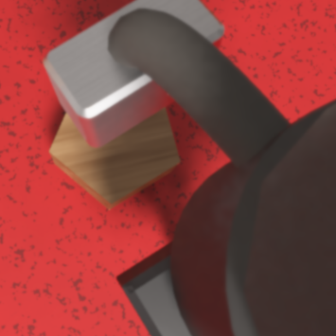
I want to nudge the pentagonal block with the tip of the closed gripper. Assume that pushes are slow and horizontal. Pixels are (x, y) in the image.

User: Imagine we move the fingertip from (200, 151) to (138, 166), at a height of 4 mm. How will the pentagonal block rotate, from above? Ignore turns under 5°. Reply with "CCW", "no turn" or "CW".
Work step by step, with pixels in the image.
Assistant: In the image, it goes mostly left.
The center of mass is at (114, 143). Projected to the push's height, it's at (113, 149).
The push's line passes below the center of mass.
Pushing left, below the center of mass, turns it clockwise.
Answer: CW
